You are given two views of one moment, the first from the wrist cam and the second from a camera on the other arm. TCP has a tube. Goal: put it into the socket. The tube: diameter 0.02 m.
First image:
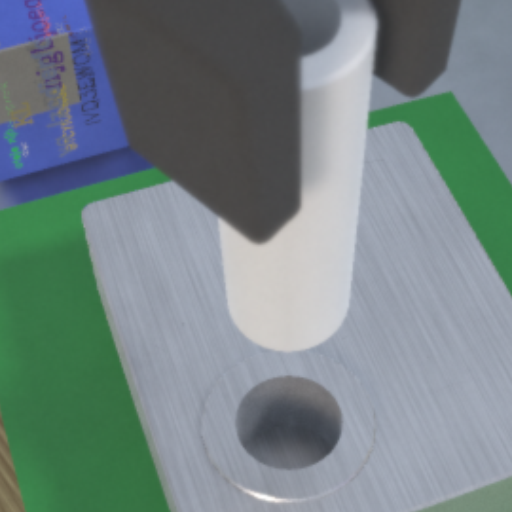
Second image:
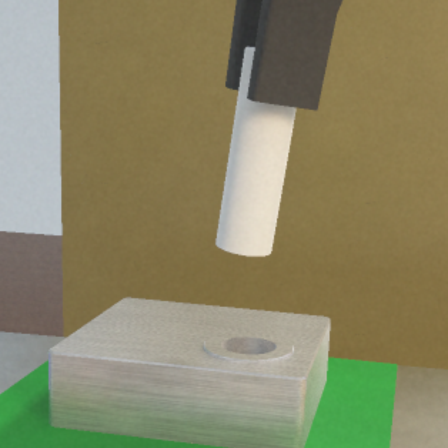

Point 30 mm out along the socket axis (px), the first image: (290, 335)
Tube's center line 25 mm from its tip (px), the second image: (254, 178)
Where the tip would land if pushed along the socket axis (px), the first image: (287, 404)
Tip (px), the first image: (288, 295)
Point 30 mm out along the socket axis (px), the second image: (252, 265)
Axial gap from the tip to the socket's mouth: 36 mm

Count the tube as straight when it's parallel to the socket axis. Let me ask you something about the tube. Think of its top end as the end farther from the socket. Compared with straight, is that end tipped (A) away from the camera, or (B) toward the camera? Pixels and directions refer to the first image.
B
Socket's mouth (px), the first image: (289, 421)
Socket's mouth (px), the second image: (248, 345)
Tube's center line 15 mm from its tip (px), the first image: (288, 250)
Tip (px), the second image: (243, 247)

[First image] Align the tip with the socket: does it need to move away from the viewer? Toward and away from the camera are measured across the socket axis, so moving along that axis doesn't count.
No
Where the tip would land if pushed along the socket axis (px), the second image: (239, 343)
